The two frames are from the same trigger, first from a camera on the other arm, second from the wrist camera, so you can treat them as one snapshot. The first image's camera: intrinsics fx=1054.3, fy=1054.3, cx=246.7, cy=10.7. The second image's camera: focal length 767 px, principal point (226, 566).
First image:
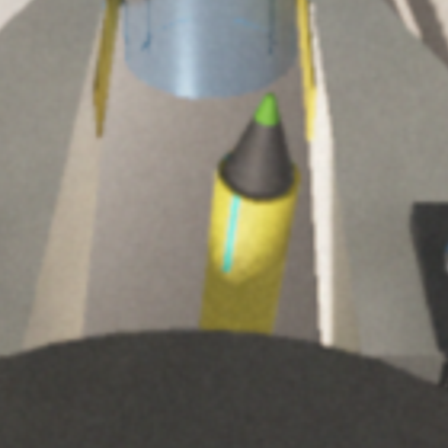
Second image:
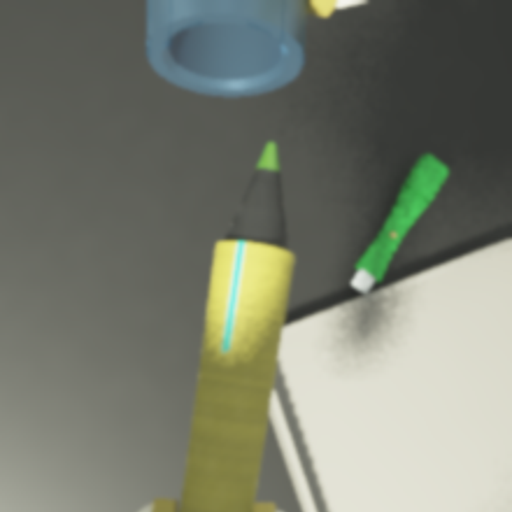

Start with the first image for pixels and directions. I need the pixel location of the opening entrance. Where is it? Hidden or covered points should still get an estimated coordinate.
(210, 51)
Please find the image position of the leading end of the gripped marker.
(270, 95)
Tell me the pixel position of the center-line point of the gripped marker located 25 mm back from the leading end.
(254, 200)
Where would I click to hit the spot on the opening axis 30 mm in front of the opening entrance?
(211, 203)
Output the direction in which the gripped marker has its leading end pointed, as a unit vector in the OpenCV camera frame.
[0.10, -0.81, -0.58]
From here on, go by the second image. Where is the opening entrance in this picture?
(225, 58)
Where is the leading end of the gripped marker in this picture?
(272, 143)
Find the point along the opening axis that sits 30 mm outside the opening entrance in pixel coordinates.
(218, 241)
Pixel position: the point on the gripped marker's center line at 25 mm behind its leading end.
(250, 287)
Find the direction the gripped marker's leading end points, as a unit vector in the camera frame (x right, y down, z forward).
[0.15, -0.96, -0.25]
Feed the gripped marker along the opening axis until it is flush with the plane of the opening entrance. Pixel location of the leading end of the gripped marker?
(275, 79)
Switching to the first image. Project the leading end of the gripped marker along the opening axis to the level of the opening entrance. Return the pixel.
(272, 38)
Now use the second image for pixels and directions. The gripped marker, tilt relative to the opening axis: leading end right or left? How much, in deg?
6° right
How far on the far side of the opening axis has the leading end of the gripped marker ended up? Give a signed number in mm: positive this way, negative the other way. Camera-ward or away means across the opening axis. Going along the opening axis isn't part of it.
+6.4
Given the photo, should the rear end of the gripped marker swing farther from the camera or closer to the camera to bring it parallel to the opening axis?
closer
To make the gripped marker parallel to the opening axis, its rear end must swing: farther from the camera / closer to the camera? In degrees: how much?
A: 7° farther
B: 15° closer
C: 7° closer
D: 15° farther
C
